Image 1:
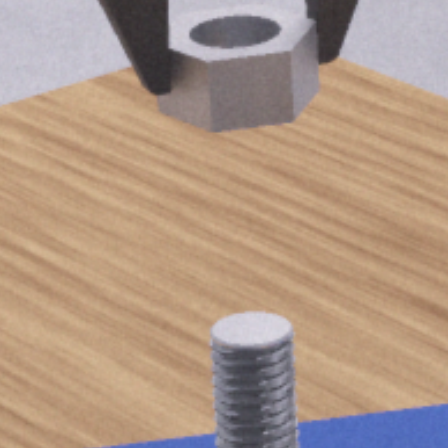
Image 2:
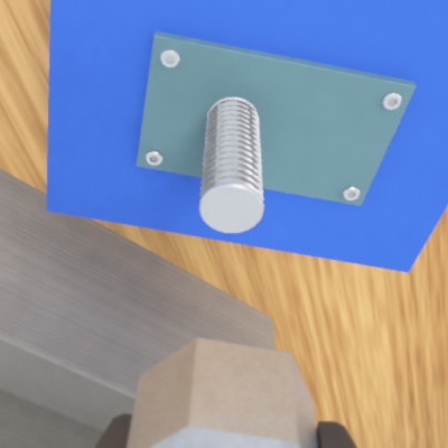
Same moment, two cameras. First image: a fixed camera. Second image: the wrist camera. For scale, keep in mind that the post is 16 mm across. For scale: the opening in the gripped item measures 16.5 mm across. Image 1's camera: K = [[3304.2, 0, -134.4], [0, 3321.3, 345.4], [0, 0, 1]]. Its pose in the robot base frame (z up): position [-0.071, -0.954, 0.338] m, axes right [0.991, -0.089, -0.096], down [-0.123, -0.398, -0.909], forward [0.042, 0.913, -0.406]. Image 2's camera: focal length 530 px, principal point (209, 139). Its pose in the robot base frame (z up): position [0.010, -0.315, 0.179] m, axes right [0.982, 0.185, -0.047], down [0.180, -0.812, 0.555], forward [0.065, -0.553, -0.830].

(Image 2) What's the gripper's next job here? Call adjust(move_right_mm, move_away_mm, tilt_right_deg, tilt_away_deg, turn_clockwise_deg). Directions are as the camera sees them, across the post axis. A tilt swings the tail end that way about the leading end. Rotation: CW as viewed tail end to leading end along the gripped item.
adjust(0.0, 0.0, 1, -1, 0)
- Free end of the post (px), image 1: (251, 328)
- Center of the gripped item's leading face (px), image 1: (239, 102)
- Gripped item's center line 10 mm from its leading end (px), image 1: (236, 50)
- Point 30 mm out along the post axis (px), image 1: (243, 177)
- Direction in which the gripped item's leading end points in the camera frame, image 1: [0.10, 0.90, 0.43]
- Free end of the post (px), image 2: (231, 210)
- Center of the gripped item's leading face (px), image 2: (227, 388)
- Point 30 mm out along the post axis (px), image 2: (229, 315)
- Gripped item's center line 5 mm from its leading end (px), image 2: (226, 417)
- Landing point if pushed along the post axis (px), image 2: (231, 210)
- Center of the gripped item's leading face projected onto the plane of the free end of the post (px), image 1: (251, 328)
